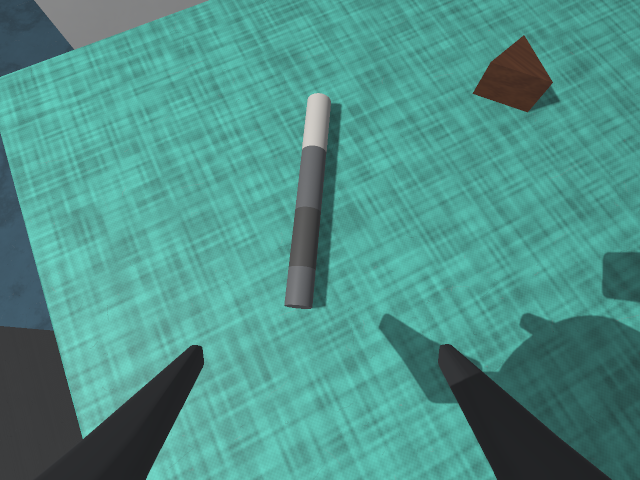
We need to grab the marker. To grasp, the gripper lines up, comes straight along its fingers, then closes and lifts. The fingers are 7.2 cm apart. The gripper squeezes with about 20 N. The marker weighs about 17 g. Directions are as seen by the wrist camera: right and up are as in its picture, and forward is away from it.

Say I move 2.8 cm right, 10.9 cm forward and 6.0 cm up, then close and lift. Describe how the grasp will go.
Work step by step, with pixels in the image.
Open fingertips: (307, 199) and (425, 199)
Their height above the table: 1.1 cm
Way in: a finger hits the marker at (305, 207).
Answer: A finger hits the marker on the way in.

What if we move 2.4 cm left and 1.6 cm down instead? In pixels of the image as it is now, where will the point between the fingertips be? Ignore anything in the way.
(243, 406)

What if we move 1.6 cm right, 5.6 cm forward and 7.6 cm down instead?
(354, 479)

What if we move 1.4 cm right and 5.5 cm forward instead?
(351, 315)
